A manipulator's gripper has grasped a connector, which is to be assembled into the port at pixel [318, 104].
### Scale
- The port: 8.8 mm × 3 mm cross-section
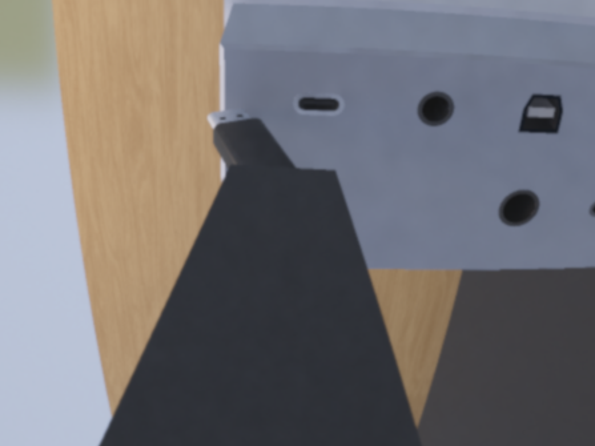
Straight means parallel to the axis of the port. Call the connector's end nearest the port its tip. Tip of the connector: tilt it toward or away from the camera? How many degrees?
Away, 3°
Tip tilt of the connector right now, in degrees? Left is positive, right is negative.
+24°
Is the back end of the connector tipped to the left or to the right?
right
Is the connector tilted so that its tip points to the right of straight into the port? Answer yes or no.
no
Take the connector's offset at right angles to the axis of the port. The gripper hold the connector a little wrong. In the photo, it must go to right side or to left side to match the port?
Right side
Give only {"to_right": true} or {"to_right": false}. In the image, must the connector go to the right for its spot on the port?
{"to_right": true}
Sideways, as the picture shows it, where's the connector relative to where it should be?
Too far left
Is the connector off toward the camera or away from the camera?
away from the camera
